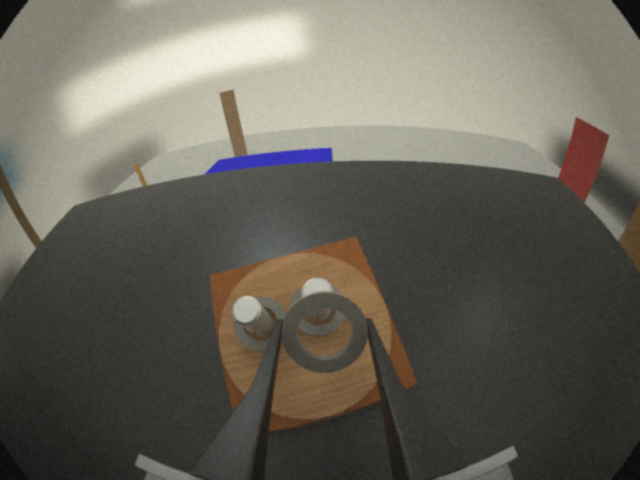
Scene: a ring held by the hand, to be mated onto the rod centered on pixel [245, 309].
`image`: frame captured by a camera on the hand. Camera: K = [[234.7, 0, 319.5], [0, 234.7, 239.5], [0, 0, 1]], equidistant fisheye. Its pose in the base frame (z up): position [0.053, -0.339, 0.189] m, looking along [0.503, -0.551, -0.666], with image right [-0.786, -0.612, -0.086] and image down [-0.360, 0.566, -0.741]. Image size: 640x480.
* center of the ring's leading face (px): (324, 331)
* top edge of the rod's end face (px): (246, 298)
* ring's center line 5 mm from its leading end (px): (324, 333)
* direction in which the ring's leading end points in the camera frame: [-0.01, 0.09, 1.00]
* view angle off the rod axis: 23 degrees
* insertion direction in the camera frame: [0.00, 0.53, 0.85]
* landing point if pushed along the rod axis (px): (324, 335)
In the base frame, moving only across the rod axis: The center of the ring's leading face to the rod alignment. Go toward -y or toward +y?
+y
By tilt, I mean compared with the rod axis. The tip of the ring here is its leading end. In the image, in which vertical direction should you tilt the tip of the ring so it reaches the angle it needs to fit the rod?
Down
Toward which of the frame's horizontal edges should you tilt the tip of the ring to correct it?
Toward the bottom edge
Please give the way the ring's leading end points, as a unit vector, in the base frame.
[0.47, -0.49, -0.73]
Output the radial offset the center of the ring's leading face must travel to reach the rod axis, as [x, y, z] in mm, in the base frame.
[49.4, 20.2, 8.3]
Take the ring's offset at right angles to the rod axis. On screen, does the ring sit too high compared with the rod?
No
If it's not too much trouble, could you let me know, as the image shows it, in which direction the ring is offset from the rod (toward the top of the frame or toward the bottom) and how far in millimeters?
Toward the bottom of the frame, 15.0 mm
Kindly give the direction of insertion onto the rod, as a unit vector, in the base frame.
[0.23, -0.17, -0.96]
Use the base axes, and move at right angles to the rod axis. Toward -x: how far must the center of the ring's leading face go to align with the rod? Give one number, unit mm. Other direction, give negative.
-49.4
